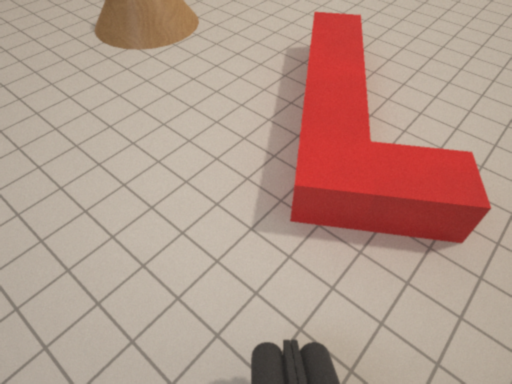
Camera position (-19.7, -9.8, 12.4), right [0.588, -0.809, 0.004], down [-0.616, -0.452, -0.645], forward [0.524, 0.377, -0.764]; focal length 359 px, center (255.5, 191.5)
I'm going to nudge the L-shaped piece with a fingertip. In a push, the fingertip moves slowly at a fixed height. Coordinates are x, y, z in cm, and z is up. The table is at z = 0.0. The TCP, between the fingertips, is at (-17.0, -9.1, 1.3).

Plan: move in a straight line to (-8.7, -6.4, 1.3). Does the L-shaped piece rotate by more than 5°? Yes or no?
No

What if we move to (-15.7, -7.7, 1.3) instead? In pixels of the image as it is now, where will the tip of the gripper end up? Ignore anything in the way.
(273, 310)
